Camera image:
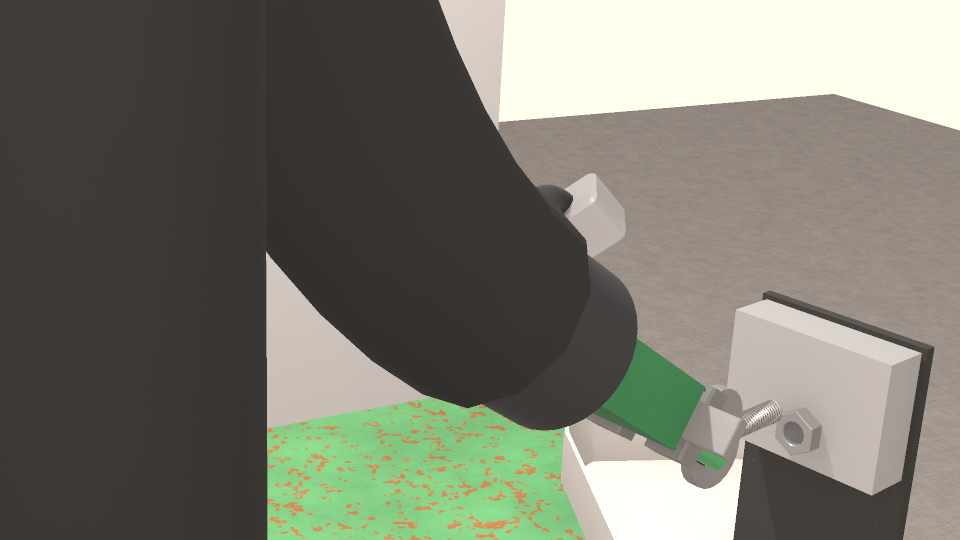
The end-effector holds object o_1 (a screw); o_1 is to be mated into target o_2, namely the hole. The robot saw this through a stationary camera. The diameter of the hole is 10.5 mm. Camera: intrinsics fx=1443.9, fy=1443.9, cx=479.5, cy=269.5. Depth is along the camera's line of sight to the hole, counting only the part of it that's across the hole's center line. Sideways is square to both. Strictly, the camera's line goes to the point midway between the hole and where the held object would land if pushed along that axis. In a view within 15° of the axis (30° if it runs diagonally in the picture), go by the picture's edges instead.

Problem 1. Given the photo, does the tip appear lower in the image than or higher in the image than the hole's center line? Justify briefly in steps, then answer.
Tip at [773, 410], hole at [793, 433]
Gap along the axis ≈ 6.8 mm
Pushed straight in, it lands at [783, 407]
Its miss has a component of 28.5 px toward the top of the picture
Scale that way ≈ 2.38 px/mm
Offset = 28.5 / 2.38 = 12.0 mm
Final answer: Higher
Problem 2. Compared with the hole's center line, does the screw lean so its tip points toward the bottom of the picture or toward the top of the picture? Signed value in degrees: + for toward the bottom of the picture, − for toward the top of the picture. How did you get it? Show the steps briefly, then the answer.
Tip at [773, 410]
10 mm back along its center line: [759, 416]
If it were straight, that would be at [759, 416]
The difference has a component of 0.0 px toward the bottom of the picture
At about 2.42 px/mm, that's 0.0 / 2.42 = 0.0 mm
Its tail end leans asin(0.0 / 10) = 0° that way
Final answer: 0
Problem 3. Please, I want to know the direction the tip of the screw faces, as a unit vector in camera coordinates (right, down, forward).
[0.73, -0.19, 0.65]
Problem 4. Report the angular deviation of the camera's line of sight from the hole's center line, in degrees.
40°
